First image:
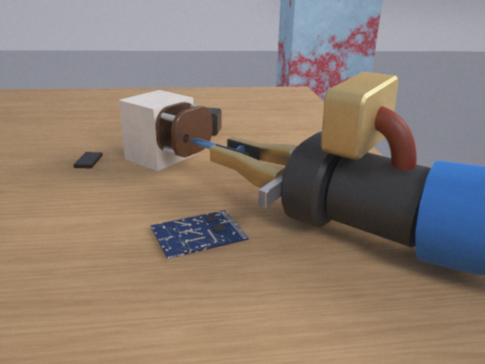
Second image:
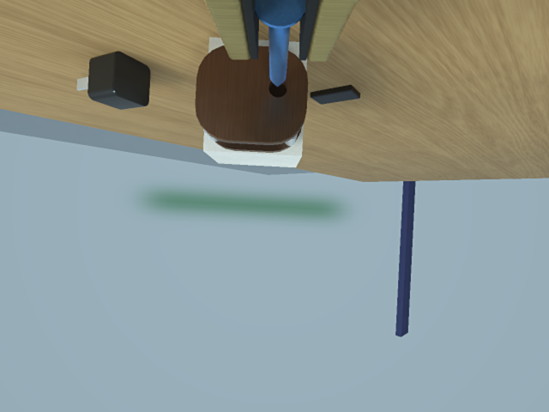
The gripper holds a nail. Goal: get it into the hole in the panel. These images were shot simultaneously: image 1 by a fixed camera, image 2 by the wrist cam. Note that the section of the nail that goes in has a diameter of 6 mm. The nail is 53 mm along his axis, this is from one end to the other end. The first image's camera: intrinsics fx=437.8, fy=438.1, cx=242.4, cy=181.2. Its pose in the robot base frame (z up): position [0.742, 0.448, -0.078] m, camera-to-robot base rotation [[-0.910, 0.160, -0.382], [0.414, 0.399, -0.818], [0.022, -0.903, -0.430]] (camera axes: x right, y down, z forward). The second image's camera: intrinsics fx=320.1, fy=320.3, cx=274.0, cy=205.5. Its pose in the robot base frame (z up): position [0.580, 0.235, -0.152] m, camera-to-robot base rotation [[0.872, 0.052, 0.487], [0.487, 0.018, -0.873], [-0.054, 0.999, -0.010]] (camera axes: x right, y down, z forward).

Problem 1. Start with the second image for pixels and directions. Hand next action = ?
It's lined up and straight, so slide it straight in.
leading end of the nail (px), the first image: (188, 139)
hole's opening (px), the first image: (186, 138)
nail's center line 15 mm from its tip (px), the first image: (202, 143)
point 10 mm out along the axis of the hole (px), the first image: (195, 141)
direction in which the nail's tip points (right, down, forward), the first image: [-0.80, -0.27, 0.53]
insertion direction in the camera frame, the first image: [-0.80, -0.27, 0.53]
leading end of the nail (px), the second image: (277, 85)
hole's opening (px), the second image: (278, 88)
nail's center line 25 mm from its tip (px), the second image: (278, 55)
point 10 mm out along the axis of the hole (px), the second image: (278, 78)
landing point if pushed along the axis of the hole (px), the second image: (277, 88)
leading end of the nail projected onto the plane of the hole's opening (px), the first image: (186, 138)
